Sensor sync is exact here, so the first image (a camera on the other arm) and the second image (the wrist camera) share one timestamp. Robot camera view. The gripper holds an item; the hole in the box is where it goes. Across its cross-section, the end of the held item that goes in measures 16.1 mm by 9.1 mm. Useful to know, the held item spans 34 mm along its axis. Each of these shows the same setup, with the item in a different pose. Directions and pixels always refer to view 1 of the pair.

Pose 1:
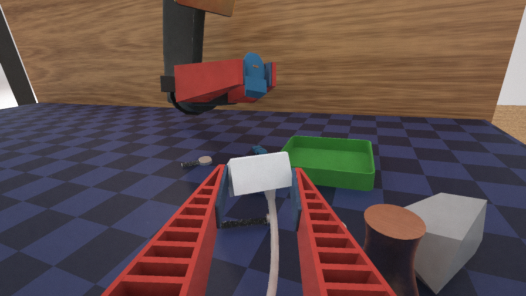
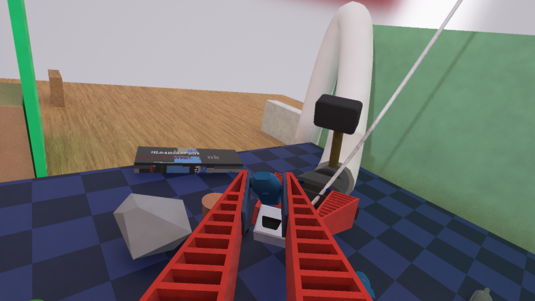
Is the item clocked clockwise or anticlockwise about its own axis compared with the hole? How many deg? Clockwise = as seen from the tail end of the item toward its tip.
Anticlockwise, 9.4°

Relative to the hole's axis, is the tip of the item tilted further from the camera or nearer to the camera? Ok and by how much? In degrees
Nearer, 9.5°

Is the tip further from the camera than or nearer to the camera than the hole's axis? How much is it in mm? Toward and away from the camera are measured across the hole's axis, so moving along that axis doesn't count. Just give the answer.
Further, 1.4 mm
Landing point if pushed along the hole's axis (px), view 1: [265, 157]

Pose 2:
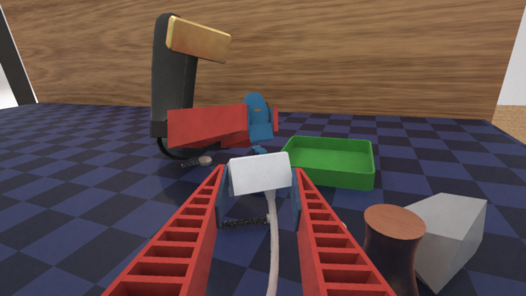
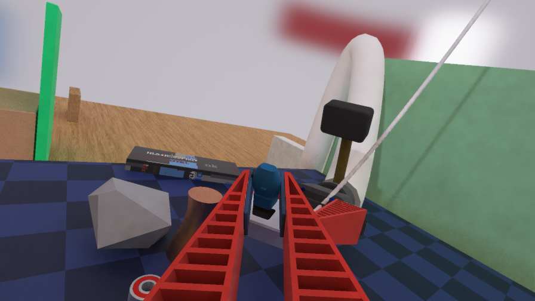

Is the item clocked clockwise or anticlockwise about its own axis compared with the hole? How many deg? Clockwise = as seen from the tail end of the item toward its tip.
0.0°

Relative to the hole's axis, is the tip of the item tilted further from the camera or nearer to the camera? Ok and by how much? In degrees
Further, 0.1°

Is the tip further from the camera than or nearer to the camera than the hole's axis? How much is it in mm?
0.0 mm
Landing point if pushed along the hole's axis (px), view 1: [263, 157]

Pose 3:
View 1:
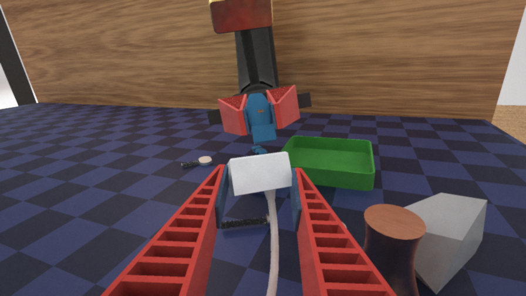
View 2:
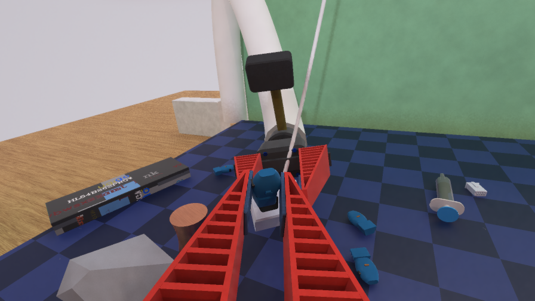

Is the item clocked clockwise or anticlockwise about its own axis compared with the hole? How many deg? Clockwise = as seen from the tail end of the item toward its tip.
Clockwise, 0.6°

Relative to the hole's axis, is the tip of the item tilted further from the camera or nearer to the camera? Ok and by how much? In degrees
Further, 2.4°

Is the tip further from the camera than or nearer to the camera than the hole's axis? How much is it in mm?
Further, 1.3 mm
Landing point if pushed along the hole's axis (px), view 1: [266, 157]
